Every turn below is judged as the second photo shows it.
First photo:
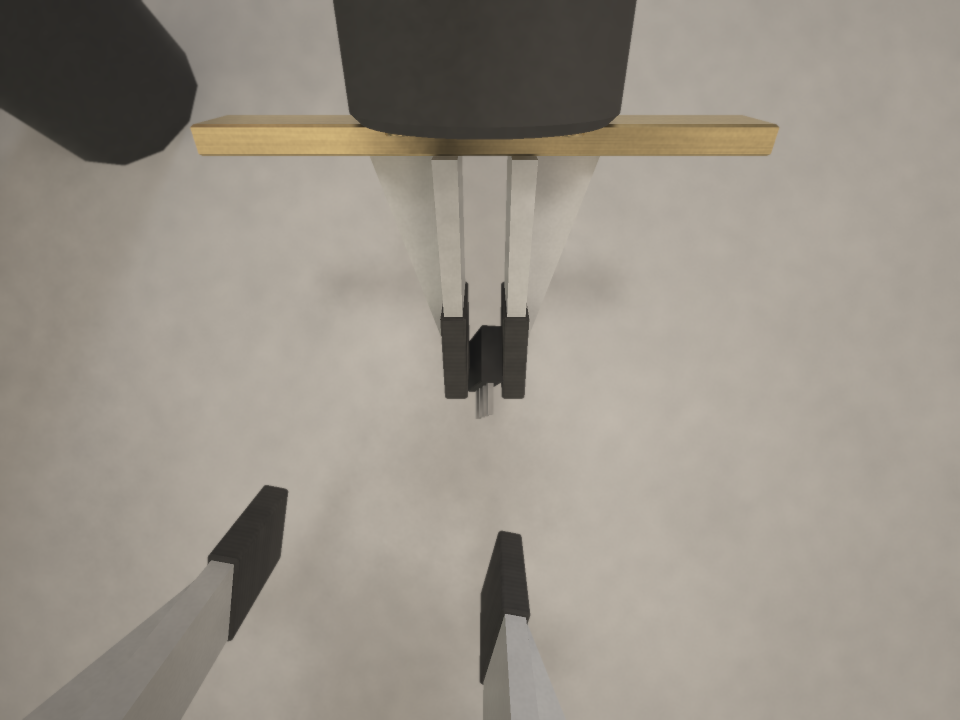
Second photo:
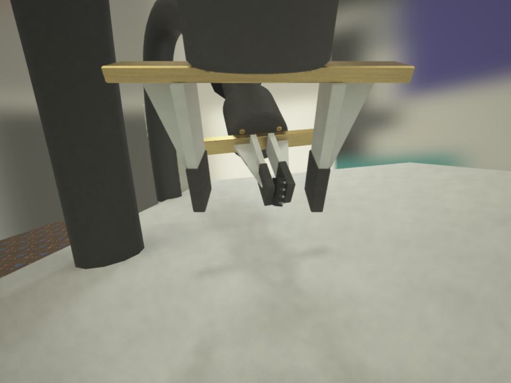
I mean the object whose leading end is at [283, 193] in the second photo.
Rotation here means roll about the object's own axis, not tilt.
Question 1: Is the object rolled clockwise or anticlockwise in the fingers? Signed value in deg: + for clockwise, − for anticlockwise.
13
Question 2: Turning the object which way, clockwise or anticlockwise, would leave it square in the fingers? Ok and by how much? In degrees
Anticlockwise, 13°
